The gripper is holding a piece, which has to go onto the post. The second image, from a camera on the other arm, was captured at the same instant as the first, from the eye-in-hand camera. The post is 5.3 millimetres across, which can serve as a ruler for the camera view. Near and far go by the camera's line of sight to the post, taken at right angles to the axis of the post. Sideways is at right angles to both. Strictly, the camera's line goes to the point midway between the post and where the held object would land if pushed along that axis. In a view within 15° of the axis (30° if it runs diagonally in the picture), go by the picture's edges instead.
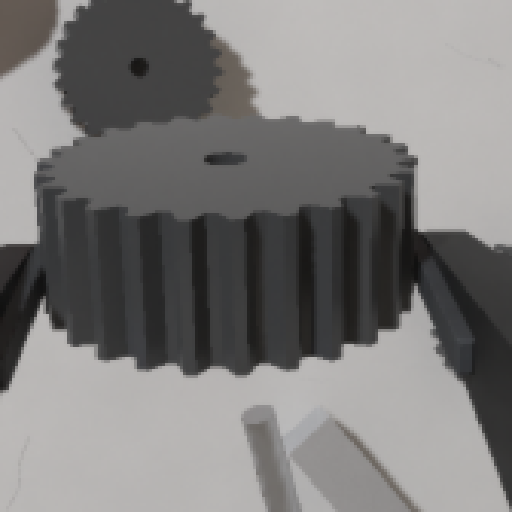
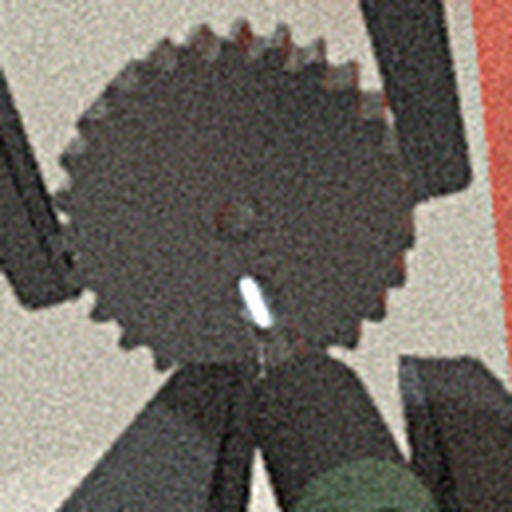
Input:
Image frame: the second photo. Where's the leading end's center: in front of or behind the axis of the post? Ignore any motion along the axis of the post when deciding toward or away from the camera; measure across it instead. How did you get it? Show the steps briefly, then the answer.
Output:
The second photo: leading end at (235, 222), post at (257, 294)
The first photo: leading end at (229, 293), post at (257, 414)
Let g be the gap along the axis, d the offset away from the second photo's camera, and s the offset to the right in the second photo
s ≈ 1.4 mm
In the second photo it looks 10.6 mm out along the axis: 0.32 g - 0.95 d + 0.01 s = 10.6
In the first photo it looks 17.4 mm out along the axis: 0.87 g + 0.48 d - 0.09 s = 17.4
Solving: g = 22.2 mm, d = -3.7 mm
Final answer: in front
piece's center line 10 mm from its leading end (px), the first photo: (227, 226)
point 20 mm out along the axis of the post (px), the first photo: (226, 297)
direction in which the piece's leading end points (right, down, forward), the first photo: [0.02, 0.95, 0.31]
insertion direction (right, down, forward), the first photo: [0.23, 0.92, 0.32]
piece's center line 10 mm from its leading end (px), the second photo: (241, 203)
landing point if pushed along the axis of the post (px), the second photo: (254, 264)
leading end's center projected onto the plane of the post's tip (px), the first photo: (265, 425)
